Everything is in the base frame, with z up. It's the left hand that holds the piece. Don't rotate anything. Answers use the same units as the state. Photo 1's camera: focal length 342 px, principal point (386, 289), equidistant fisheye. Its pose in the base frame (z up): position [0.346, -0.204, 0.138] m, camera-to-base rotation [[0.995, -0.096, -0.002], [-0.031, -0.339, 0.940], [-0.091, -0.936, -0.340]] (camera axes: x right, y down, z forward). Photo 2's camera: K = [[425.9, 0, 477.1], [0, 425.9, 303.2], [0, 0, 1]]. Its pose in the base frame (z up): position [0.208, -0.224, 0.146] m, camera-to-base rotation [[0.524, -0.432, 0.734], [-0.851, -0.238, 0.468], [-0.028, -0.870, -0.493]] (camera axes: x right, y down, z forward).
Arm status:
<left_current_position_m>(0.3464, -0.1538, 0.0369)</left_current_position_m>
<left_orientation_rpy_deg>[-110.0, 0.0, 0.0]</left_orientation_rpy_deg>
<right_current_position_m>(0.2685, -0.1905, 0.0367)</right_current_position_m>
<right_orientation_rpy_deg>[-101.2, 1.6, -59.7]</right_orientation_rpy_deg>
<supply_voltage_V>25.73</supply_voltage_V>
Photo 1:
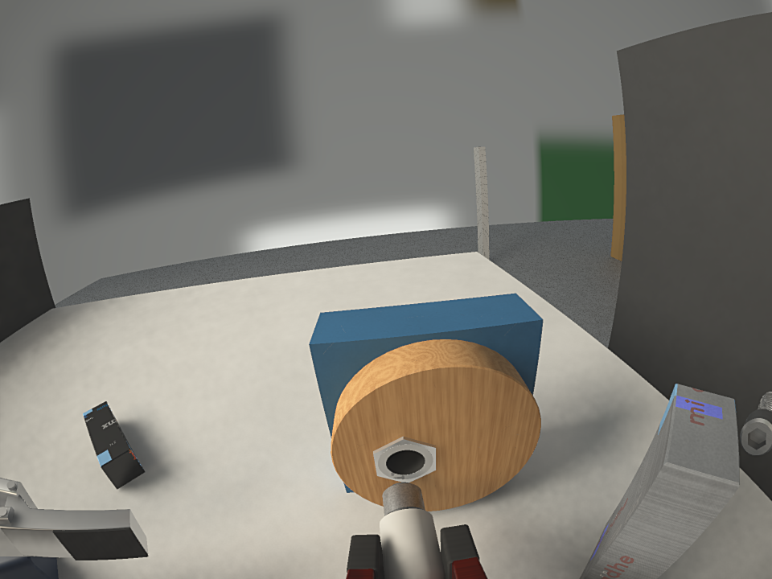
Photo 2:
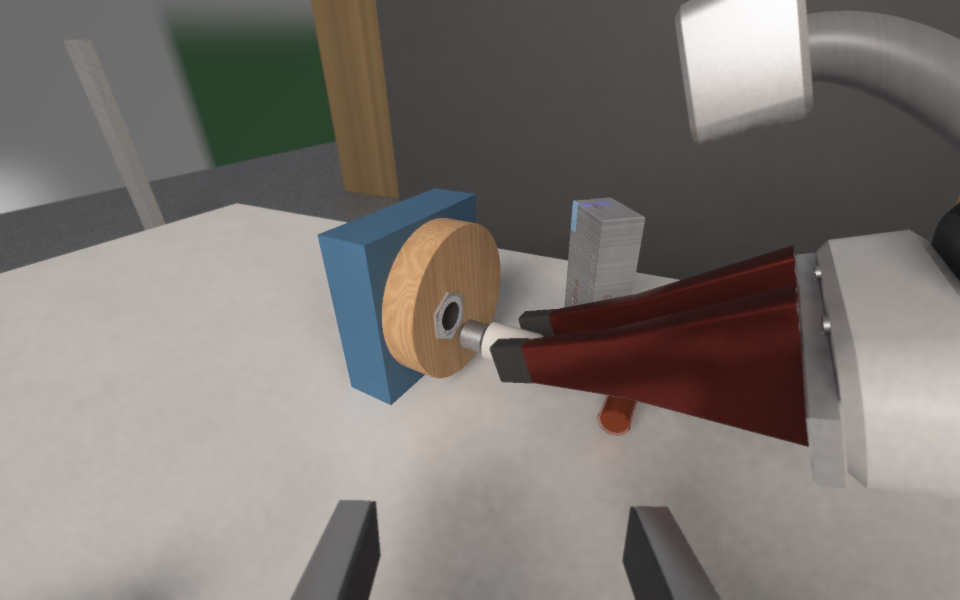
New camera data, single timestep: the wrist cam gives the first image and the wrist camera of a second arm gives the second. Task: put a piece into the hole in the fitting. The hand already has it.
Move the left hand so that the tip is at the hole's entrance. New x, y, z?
(0.3488, -0.1451, 0.0419)
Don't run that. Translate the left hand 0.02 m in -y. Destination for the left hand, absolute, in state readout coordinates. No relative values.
(0.3464, -0.1738, 0.0369)
